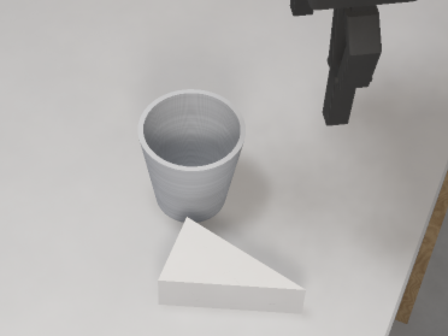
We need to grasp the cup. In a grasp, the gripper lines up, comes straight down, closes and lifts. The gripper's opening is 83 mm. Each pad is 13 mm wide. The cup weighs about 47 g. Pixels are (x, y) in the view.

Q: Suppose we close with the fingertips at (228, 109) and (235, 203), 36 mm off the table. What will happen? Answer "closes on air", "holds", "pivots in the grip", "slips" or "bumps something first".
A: slips
